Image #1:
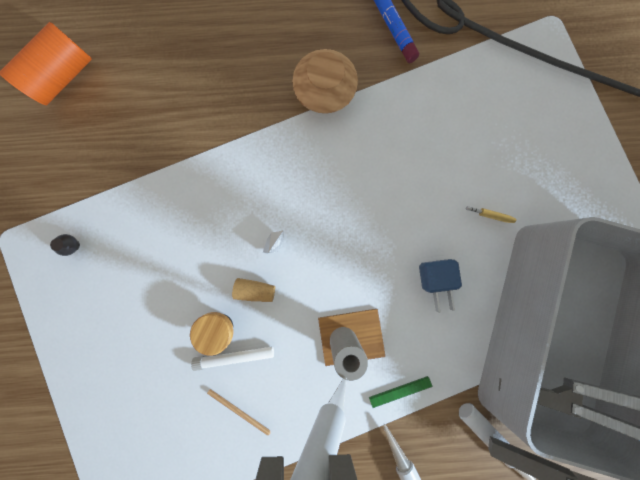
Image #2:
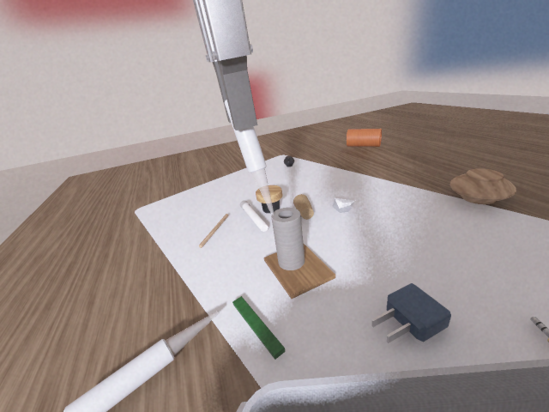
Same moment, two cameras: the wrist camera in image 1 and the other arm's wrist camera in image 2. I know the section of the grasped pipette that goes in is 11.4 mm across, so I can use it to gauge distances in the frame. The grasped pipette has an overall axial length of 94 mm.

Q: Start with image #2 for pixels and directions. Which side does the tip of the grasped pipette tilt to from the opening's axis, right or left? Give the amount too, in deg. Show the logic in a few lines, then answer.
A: Tip at (272, 214)
50 mm back along its center line: (253, 155)
If it were straight, that would be at (264, 156)
The difference has a component of 11.7 px left
At about 1.31 px/mm, that's 11.7 / 1.31 = 8.9 mm
Its tail end leans asin(8.9 / 50) = 10° that way, so its tip points right
Answer: 10 degrees right

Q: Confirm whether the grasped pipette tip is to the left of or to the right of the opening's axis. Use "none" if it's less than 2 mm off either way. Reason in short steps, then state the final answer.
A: Tip at (272, 214), opening at (285, 214)
Gap along the axis ≈ 0.5 mm
Pushed straight in, it lands at (273, 215)
Its miss has a component of 12.7 px left
Scale that way ≈ 1.21 px/mm
Offset = 12.7 / 1.21 = 10.5 mm
Answer: Left

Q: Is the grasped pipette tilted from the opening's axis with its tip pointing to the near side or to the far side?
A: Near side

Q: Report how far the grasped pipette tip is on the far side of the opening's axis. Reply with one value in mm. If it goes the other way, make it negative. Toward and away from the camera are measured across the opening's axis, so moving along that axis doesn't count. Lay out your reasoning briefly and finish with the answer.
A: Image #2: tip at (272, 214), opening at (285, 214)
Image #1: tip at (345, 378), opening at (351, 363)
Let g be the gap along the axis, d the offset away from image #2's camera, and s the offset to the right in image #2
s ≈ -10.5 mm
In image #2 it looks 1.3 mm out along the axis: 0.86 g + 0.5 d + 0.01 s = 1.3
In image #1 it looks -7.2 mm across the axis (right is positive): -0.85 d + 0.53 s = -7.2
Solving: g = 0.5 mm, d = 1.9 mm
Answer: 1.9
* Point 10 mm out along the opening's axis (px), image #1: (353, 369)
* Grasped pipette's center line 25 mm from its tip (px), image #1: (337, 400)
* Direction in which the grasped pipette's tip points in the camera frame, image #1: [0.30, -0.06, 0.95]
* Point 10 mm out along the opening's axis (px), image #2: (284, 203)
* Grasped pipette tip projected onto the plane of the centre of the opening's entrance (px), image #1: (345, 377)
